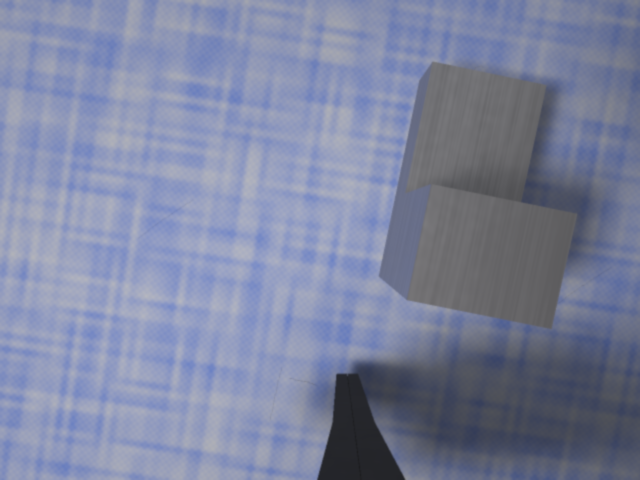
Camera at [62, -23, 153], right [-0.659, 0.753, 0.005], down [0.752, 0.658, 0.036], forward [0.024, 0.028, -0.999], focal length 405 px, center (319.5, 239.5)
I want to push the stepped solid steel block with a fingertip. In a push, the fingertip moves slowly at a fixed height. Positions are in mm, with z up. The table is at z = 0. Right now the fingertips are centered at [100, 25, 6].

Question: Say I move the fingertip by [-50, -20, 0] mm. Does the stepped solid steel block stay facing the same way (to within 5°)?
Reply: No
